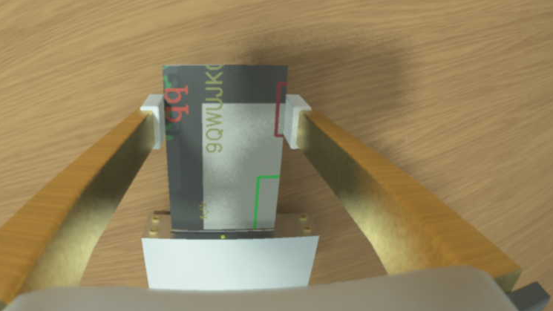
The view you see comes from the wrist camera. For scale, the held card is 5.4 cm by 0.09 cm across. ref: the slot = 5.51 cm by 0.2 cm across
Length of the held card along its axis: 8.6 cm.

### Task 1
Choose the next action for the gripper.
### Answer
It's lined up and straight, so push it straight in.
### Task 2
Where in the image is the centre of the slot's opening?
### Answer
(222, 232)
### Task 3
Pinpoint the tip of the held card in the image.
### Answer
(223, 229)
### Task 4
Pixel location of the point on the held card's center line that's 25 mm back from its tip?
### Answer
(223, 189)
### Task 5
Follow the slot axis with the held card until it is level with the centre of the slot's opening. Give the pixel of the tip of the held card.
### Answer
(222, 232)
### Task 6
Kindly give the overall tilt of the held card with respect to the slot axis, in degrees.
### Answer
0 degrees
